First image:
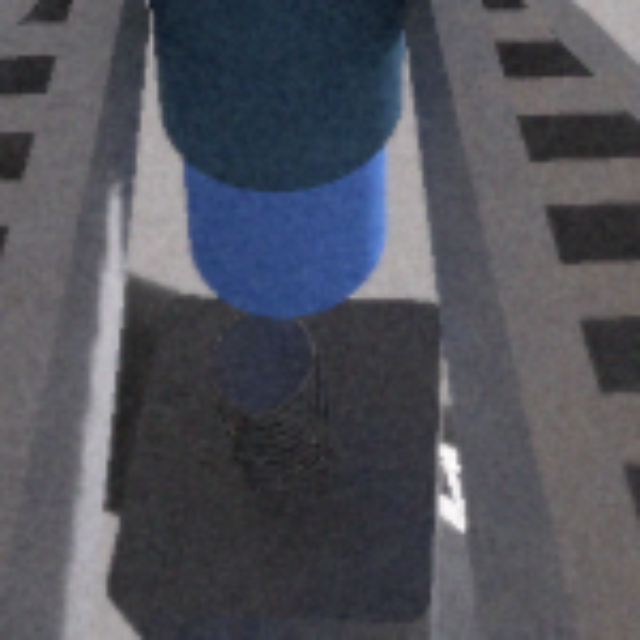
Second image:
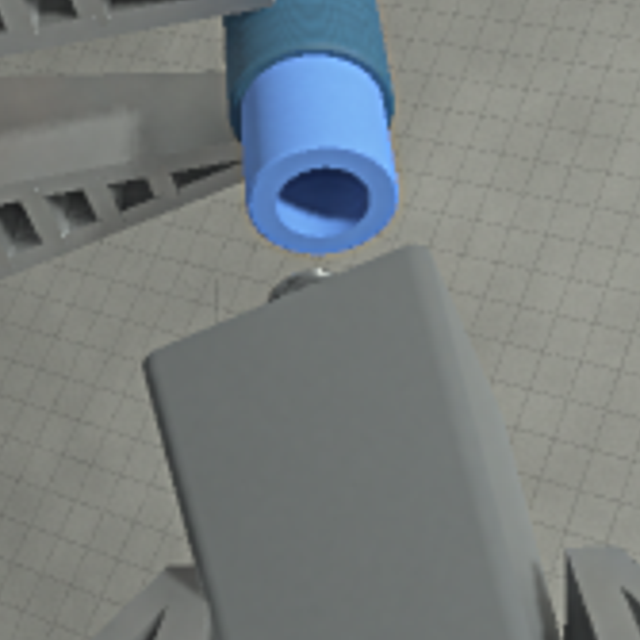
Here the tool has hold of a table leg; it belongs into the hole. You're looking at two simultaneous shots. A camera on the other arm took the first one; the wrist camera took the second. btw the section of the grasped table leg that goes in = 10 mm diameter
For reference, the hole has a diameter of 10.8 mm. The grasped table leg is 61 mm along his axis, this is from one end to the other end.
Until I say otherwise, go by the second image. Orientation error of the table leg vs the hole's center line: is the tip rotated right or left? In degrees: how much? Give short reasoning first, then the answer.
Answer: Tip at (309, 302)
30 mm back along its center line: (363, 506)
If it were straight, that would be at (333, 535)
The difference has a component of 32.9 px right
At about 10.76 px/mm, that's 32.9 / 10.76 = 3.1 mm
Its rear end leans asin(3.1 / 30) = 6° that way, so its tip points left
=> 6° left

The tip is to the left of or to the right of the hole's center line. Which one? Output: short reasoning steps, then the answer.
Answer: Tip at (309, 302), hole at (323, 203)
Gap along the axis ≈ 12.2 mm
Pushed straight in, it lands at (301, 225)
Its miss has a component of 23.8 px left
Scale that way ≈ 8.74 px/mm
Offset = 23.8 / 8.74 = 2.7 mm
=> Left

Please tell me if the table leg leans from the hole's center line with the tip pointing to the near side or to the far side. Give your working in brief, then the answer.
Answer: Tip at (309, 302)
30 mm back along its center line: (363, 506)
If it were straight, that would be at (333, 535)
The difference has a component of 22.1 px to the near side
At about 5.93 px/mm, that's 22.1 / 5.93 = 3.7 mm
Its rear end leans asin(3.7 / 30) = 7° that way, so its tip points to the far side
=> Far side

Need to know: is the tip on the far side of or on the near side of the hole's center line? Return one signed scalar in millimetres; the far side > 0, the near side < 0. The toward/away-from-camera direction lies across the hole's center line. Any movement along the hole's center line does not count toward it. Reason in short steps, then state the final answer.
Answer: The second image: tip at (309, 302), hole at (323, 203)
The first image: tip at (261, 358), hole at (287, 233)
Let g be the gap along the axis, d the offset away from the second image's camera, and s the offset to the right in the second image
s ≈ -2.7 mm
In the second image it looks 10.6 mm out along the axis: 0.69 g + 0.73 d + 0.01 s = 10.6
In the first image it looks -2.8 mm across the axis (right is positive): -0.99 d - 0.11 s = -2.8
Solving: g = 12.1 mm, d = 3.1 mm
=> 3.1

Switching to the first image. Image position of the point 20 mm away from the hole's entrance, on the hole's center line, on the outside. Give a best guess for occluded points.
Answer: (293, 381)

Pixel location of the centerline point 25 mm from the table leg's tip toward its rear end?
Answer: (298, 493)

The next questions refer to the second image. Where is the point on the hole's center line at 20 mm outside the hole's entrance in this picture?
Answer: (339, 334)

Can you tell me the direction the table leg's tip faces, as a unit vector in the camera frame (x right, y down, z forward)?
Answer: [-0.26, -0.61, 0.75]

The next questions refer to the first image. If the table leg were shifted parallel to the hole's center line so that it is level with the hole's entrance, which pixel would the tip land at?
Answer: (256, 265)

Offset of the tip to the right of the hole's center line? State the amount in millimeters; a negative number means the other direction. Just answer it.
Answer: -2.9

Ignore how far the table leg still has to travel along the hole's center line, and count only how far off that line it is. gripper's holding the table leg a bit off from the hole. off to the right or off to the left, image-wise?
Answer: to the left
